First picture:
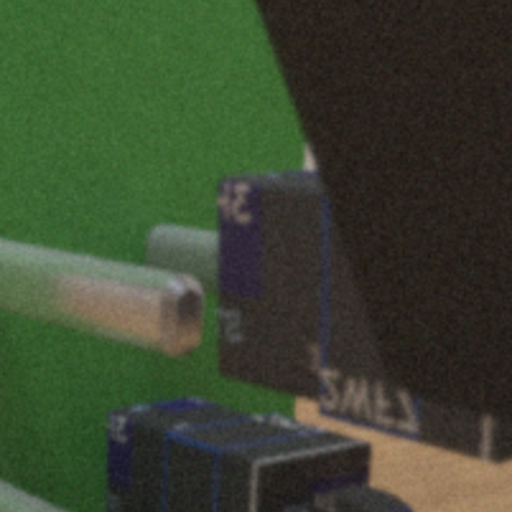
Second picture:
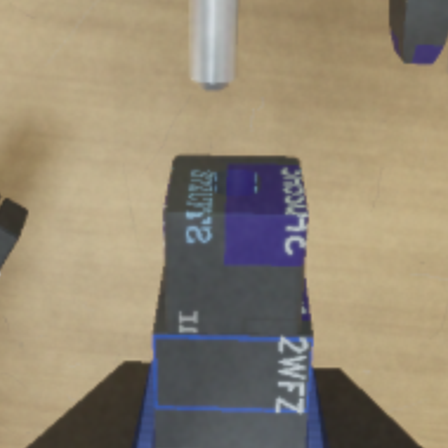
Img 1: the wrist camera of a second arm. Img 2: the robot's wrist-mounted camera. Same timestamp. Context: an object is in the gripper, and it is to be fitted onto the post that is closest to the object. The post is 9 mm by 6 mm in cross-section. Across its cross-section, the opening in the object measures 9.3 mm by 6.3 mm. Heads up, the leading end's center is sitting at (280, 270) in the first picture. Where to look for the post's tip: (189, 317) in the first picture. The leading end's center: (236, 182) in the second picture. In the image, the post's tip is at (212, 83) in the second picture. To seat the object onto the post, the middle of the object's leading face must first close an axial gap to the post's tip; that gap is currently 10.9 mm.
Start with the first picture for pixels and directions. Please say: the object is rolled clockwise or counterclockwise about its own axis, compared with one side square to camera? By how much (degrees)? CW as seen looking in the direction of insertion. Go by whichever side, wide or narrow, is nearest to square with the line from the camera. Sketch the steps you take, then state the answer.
Across its leading end, its midline runs from (279, 367) to (281, 171)
Square to the camera, that would run from (264, 367) to (296, 172)
So it's rolled about 12° counterclockwise
So: Counterclockwise, 12 deg
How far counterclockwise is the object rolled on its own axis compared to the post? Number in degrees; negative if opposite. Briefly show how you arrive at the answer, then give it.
Across its leading end, its midline runs from (279, 367) to (281, 171)
Matched to the post, that would run from (277, 367) to (283, 171)
So it's rolled about 2° counterclockwise
So: 2
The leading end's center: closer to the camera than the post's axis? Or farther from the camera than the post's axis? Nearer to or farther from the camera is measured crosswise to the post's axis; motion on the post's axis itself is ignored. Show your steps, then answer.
The first picture: leading end at (280, 270), post at (189, 317)
The second picture: leading end at (236, 182), post at (212, 83)
Let g be the gap along the axis, d the offset away from the first picture's camera, and s the offset downward in the first picture
s ≈ -6.8 mm
In the first picture it looks 8.1 mm out along the axis: 0.64 g + 0.77 d + 0.03 s = 8.1
In the second picture it looks 12.2 mm out along the axis: 0.96 g - 0.06 d - 0.26 s = 12.2
Solving: g = 11.0 mm, d = 1.7 mm
So: Farther
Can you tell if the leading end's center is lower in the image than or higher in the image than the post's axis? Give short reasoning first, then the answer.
Leading end at (280, 270), post at (189, 317)
Gap along the axis ≈ 10.9 mm
Pushed straight on, it lands at (213, 258)
Its miss has a component of 62.7 px up in the image
Scale that way ≈ 9.18 px/mm
Offset = 62.7 / 9.18 = 6.8 mm
So: Higher
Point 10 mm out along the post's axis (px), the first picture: (249, 331)
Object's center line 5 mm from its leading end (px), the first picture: (314, 276)
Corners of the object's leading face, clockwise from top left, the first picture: (215, 175), (341, 167), (338, 355), (215, 379)
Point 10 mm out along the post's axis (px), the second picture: (210, 158)
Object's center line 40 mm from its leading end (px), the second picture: (230, 431)
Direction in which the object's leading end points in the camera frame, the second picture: [0.00, -0.87, -0.50]
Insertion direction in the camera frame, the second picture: [0.01, -0.86, -0.50]
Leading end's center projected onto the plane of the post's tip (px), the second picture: (238, 98)
